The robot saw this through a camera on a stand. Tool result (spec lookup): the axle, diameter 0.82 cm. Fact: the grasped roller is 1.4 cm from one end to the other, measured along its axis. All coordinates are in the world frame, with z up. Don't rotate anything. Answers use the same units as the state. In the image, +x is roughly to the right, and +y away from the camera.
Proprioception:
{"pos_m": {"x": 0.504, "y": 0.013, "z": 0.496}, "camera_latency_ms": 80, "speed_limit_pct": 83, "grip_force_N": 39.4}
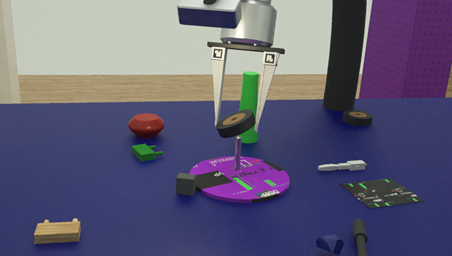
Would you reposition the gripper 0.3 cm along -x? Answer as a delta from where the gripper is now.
{"x": -0.003, "y": 0.000, "z": 0.000}
